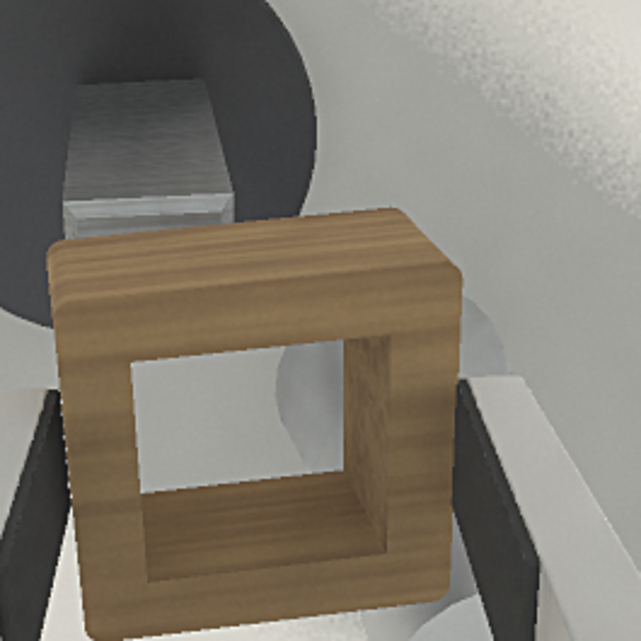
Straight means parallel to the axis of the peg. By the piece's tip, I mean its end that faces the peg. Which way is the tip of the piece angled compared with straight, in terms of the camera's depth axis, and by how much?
Away from the camera, 2°
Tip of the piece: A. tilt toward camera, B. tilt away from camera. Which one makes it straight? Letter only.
A
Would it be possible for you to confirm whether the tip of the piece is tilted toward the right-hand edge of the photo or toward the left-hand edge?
It is tilted toward the left-hand edge.
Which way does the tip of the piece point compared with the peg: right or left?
Left
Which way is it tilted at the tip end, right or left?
left
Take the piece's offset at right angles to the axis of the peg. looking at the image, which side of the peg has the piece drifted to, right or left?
right
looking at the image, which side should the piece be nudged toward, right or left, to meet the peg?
left
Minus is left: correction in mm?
-9.1 mm
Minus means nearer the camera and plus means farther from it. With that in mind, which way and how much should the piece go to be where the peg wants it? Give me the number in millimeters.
+3.3 mm
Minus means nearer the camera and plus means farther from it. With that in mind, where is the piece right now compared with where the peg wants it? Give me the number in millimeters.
-3.3 mm
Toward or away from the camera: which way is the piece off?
Toward the camera
